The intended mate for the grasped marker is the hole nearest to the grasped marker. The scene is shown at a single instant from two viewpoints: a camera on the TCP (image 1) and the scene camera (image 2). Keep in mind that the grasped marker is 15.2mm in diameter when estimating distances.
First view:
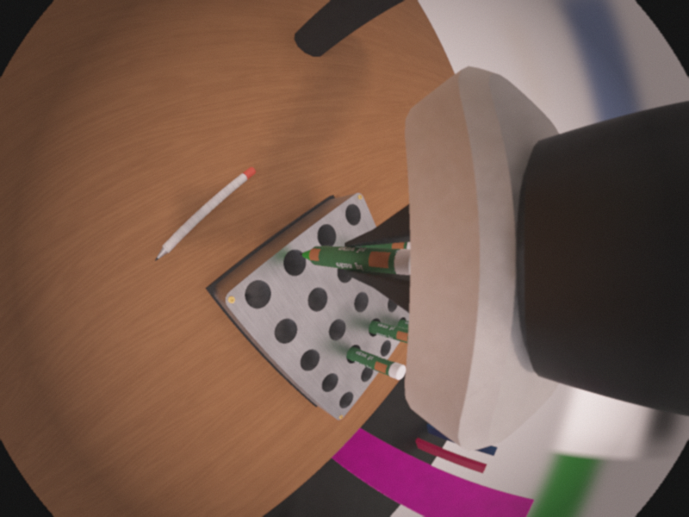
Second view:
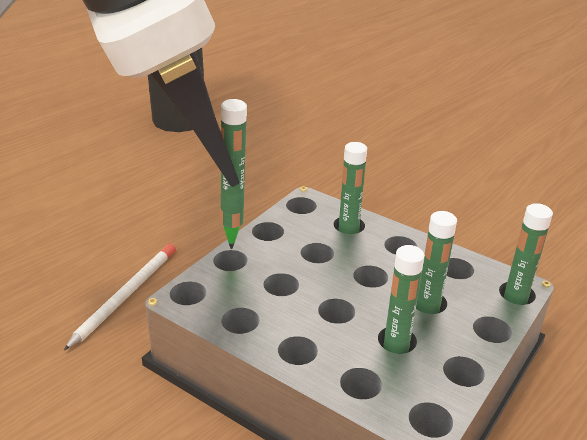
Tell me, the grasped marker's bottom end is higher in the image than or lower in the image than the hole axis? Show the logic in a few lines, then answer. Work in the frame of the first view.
Leading end at (300, 254), hole at (295, 262)
Gap along the axis ≈ 4.3 mm
Pushed straight in, it lands at (298, 254)
Its miss has a component of 8.6 px toward the top of the picture
Scale that way ≈ 1.16 px/mm
Offset = 8.6 / 1.16 = 7.4 mm
Answer: higher

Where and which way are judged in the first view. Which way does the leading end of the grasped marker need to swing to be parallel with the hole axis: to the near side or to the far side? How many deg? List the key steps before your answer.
If it were straight, the grasped marker would be seen about 32° from end-on
It's seen about 34° from end-on
Its rear end leans 34 - 32 = 2° to the far side, so its leading end points to the near side
Answer: 2° to the far side

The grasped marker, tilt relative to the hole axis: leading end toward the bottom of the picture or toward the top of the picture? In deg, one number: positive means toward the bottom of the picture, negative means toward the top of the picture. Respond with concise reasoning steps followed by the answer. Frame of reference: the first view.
Leading end at (300, 254)
50 mm back along its center line: (341, 257)
If it were straight, that would be at (339, 255)
The difference has a component of 2.4 px toward the bottom of the picture
At about 1.45 px/mm, that's 2.4 / 1.45 = 1.7 mm
Its rear end leans asin(1.7 / 50) = 2° that way, so its leading end points toward the top of the picture
Answer: -2

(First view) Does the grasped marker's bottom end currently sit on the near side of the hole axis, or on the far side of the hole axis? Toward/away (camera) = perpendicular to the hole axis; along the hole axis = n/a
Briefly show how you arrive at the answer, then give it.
The first view: leading end at (300, 254), hole at (295, 262)
The second view: leading end at (231, 248), hole at (230, 260)
Let g be the gap along the axis, d the offset away from the first view's camera, and s the offset downward in the first view
s ≈ -7.4 mm
In the first view it looks 4.2 mm out along the axis: 0.52 g + 0.86 d + 0.03 s = 4.2
In the second view it looks 8.1 mm out along the axis: 0.79 g + 0.13 d - 0.6 s = 8.1
Solving: g = 4.2 mm, d = 2.6 mm
Answer: far side
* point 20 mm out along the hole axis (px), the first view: (308, 263)
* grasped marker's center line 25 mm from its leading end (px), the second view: (232, 218)
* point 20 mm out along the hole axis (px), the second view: (229, 236)
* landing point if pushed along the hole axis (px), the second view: (231, 253)

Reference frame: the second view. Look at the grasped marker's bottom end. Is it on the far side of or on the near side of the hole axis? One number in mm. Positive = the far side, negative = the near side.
7.8

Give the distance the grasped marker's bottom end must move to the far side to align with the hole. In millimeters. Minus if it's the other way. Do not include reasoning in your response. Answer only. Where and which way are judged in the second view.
-7.8
